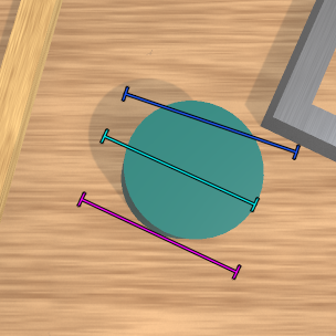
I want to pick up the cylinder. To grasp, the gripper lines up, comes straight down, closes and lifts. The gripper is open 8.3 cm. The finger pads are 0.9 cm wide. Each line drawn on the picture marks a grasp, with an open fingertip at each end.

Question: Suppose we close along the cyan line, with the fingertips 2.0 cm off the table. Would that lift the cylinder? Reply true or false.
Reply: true
